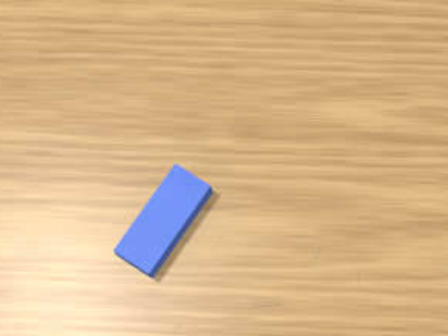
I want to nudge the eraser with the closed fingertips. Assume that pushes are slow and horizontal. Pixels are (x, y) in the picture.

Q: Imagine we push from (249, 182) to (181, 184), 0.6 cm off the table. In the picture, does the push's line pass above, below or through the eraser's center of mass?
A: Above it

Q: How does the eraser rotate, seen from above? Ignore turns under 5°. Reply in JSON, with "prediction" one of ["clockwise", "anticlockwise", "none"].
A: {"prediction": "anticlockwise"}
